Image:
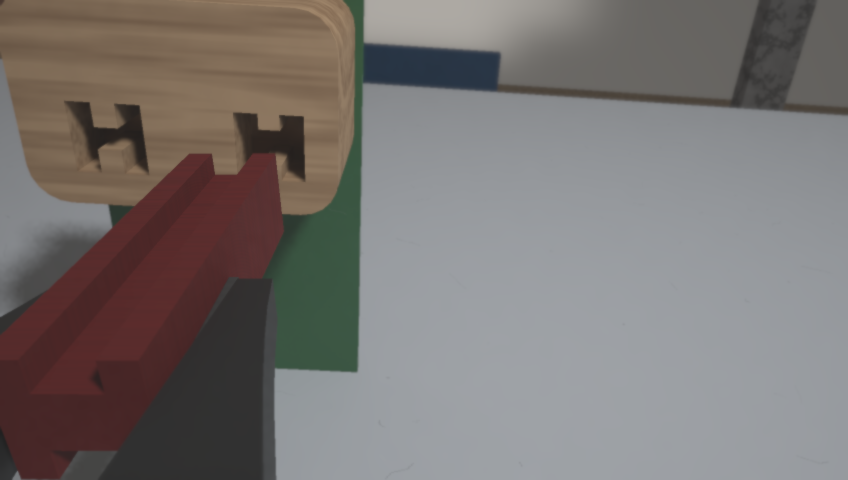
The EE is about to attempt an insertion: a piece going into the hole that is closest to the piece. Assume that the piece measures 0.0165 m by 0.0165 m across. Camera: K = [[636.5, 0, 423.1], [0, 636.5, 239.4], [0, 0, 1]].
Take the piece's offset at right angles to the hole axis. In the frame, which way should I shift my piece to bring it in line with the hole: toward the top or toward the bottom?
bottom
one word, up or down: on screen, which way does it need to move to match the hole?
down
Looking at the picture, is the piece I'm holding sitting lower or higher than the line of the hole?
higher
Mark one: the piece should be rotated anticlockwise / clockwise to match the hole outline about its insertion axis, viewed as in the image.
clockwise
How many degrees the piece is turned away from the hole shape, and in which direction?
3.4° counterclockwise
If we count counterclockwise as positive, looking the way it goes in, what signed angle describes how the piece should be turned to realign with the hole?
-3.4°
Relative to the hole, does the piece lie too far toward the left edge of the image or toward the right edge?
It lies too far toward the right edge.
